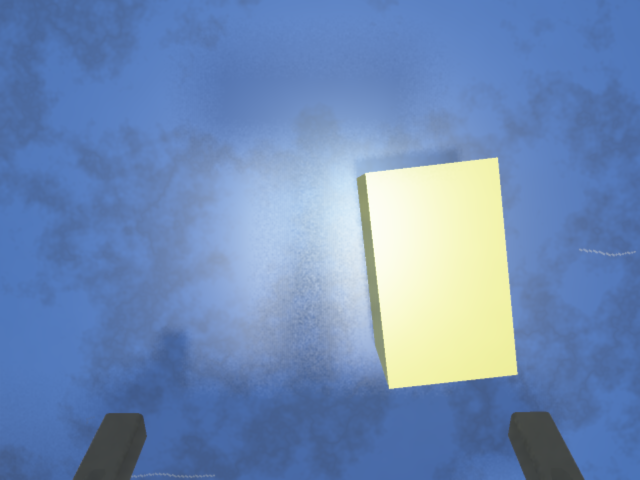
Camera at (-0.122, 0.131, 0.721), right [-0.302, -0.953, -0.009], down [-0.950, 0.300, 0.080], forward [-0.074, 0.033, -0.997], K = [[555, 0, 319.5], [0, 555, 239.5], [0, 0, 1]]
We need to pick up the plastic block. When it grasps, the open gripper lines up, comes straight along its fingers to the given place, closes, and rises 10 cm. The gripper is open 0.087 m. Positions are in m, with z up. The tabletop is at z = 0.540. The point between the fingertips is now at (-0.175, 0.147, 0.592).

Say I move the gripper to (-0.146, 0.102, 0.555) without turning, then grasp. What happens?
It's held firmly, and lifts cleanly.
